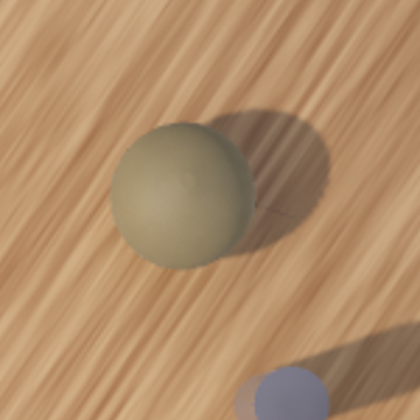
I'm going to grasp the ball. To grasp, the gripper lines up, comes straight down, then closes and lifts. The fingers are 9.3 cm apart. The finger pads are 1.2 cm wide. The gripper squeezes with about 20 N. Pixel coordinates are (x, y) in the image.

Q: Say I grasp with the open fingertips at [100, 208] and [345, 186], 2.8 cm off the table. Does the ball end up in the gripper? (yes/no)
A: yes
